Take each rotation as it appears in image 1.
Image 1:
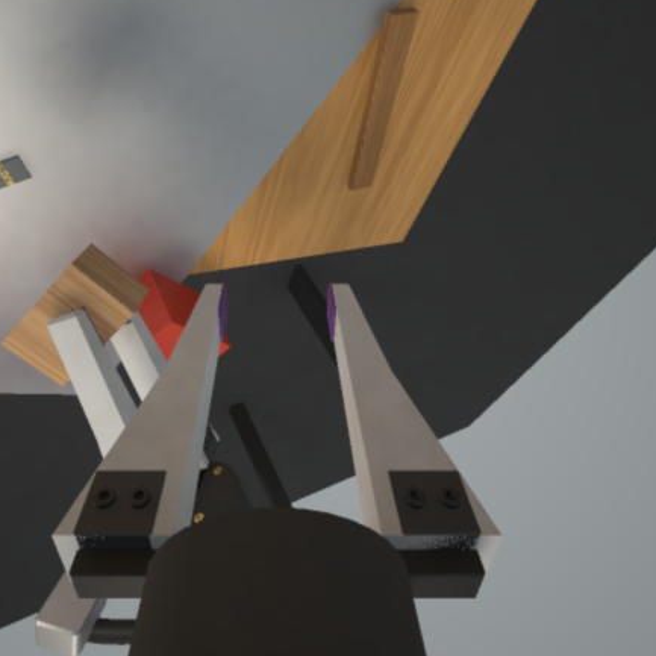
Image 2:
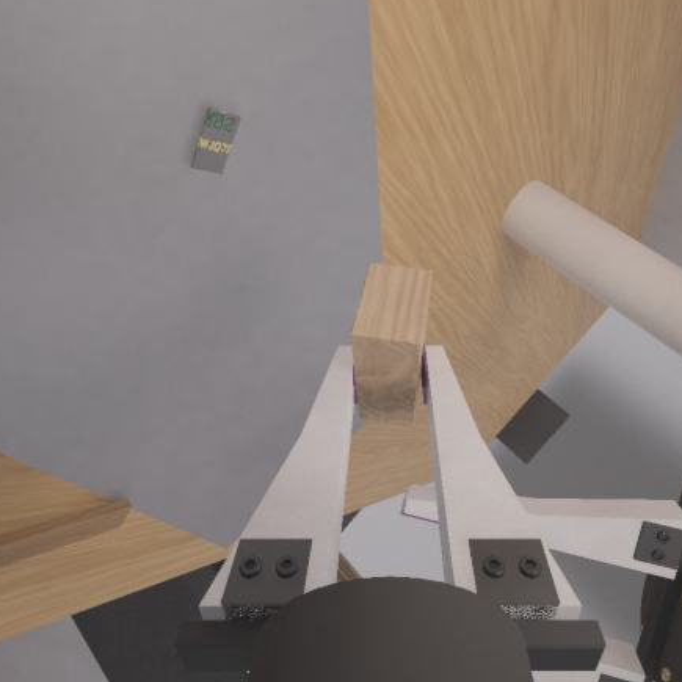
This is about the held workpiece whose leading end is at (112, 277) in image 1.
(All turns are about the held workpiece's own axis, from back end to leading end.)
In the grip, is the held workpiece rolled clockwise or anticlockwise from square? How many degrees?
10° anticlockwise
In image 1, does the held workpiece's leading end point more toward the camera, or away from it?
toward
